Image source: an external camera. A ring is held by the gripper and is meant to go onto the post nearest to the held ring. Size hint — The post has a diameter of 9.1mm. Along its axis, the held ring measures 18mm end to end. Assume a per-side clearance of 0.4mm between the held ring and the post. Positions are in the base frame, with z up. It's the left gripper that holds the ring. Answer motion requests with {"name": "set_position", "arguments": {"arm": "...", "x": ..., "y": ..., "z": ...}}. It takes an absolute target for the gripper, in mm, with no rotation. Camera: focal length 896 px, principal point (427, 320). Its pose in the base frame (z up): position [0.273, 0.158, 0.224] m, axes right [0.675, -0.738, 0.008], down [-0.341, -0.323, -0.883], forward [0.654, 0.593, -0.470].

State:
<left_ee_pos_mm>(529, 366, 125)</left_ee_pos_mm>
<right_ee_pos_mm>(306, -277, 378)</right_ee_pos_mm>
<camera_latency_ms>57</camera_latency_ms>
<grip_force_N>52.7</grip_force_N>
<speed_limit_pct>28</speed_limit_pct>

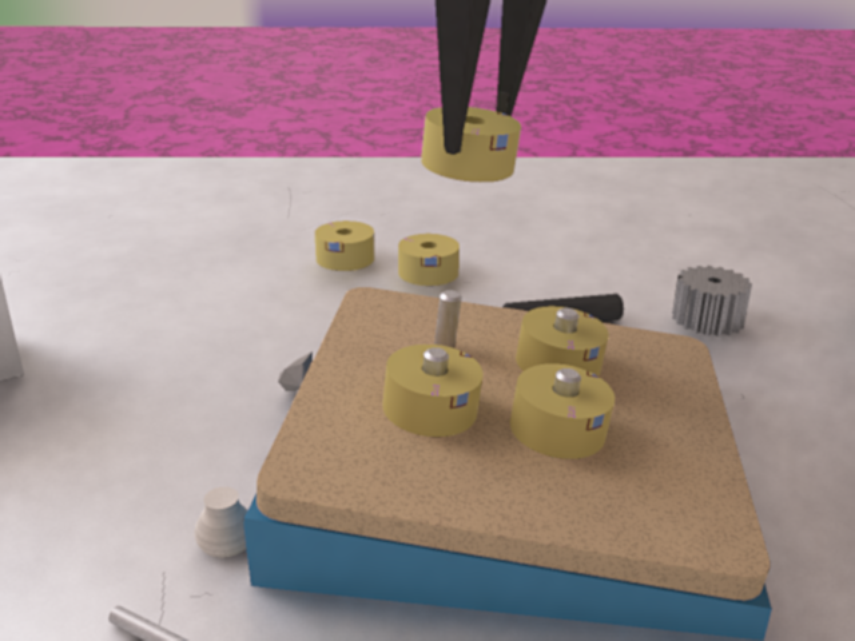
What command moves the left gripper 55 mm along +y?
{"name": "set_position", "arguments": {"arm": "left", "x": 529, "y": 421, "z": 125}}
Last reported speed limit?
28%
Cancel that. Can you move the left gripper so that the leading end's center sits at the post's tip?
{"name": "set_position", "arguments": {"arm": "left", "x": 526, "y": 370, "z": 70}}
